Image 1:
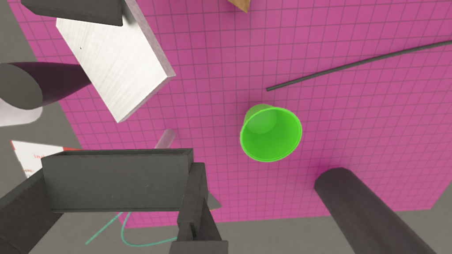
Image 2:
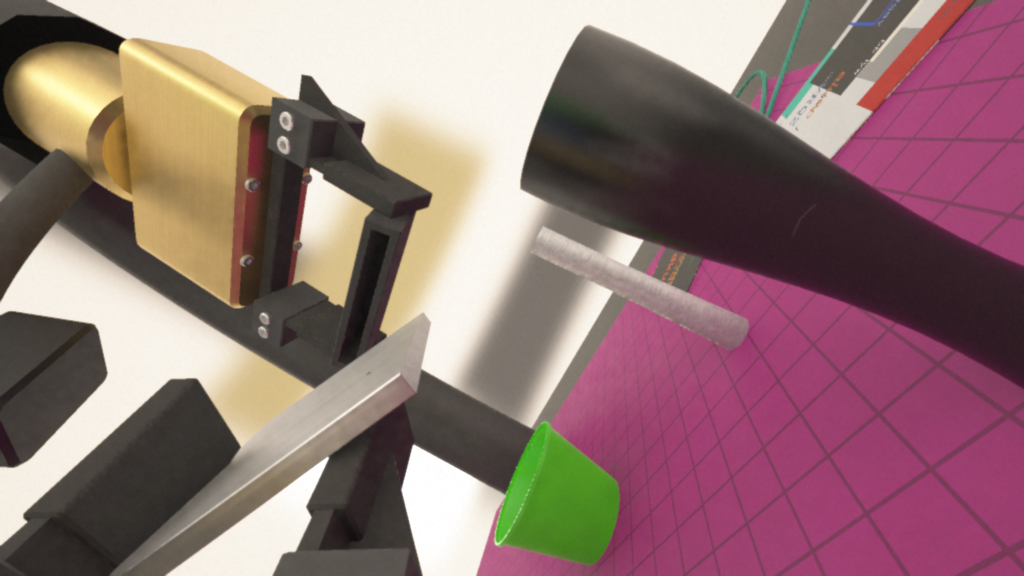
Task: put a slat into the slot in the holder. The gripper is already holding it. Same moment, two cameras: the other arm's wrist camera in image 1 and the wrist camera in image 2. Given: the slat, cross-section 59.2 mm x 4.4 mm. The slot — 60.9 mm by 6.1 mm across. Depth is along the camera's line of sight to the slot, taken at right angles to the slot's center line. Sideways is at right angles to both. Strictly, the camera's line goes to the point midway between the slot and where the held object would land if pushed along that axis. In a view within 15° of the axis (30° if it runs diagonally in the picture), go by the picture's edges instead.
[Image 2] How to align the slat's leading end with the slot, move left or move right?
left
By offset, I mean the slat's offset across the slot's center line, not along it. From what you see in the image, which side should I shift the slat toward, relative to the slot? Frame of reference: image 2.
The left
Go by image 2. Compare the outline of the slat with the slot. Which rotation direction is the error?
Clockwise
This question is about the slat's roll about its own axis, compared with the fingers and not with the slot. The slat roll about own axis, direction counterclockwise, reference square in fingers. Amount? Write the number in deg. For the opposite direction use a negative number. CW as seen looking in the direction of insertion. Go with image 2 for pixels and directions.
33
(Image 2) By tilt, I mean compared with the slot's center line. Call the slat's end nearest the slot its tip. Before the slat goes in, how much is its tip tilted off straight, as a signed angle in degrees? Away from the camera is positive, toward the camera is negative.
+26°
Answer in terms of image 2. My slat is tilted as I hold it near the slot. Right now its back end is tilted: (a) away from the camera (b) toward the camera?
b
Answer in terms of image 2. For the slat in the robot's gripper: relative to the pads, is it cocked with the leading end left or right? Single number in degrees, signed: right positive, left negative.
-10
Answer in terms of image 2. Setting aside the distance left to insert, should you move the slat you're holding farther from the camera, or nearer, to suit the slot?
Nearer
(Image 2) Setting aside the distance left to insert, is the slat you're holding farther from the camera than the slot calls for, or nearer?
Farther
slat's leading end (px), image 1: (140, 104)
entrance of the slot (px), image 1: (121, 152)
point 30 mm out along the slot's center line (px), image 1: (113, 88)
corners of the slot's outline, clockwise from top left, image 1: (53, 155), (65, 151), (186, 149), (182, 153)
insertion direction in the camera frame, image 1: [0.02, 0.99, 0.15]
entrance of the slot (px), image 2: (361, 305)
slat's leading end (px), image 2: (351, 371)
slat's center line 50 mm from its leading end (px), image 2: (283, 458)
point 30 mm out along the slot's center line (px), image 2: (326, 363)
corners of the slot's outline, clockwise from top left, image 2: (371, 229), (390, 236), (353, 366), (338, 362)
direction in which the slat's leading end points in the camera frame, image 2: [-0.17, -0.11, 0.98]
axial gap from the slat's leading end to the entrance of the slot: 2.27 cm
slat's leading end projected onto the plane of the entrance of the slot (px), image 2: (373, 328)
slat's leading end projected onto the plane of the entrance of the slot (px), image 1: (145, 148)
